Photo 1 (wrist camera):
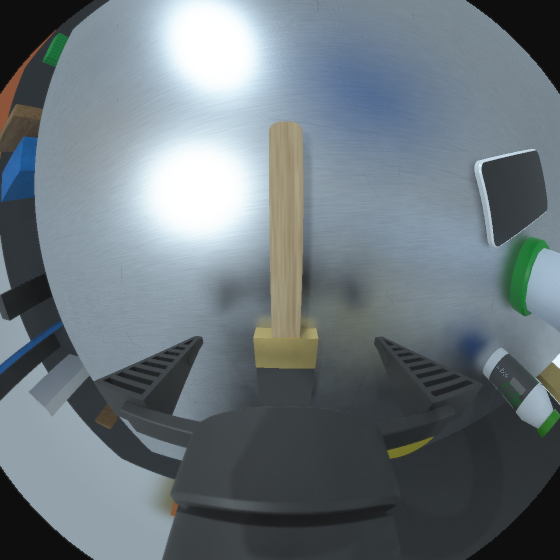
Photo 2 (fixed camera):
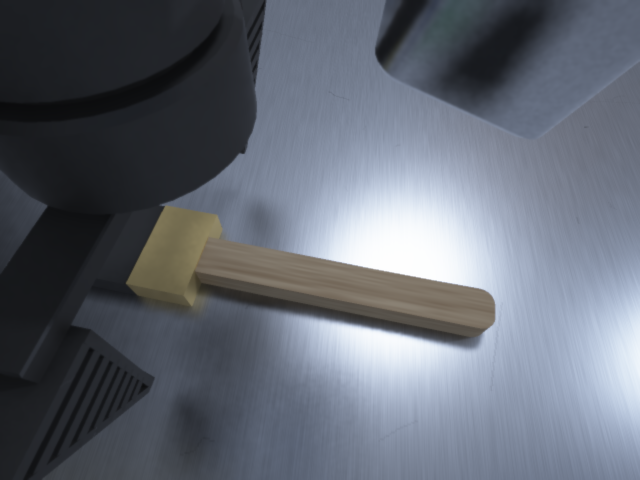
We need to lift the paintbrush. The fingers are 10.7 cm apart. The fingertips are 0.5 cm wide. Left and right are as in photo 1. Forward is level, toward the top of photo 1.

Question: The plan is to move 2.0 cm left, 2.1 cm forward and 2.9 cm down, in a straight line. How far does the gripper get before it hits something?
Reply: About 3.4 cm
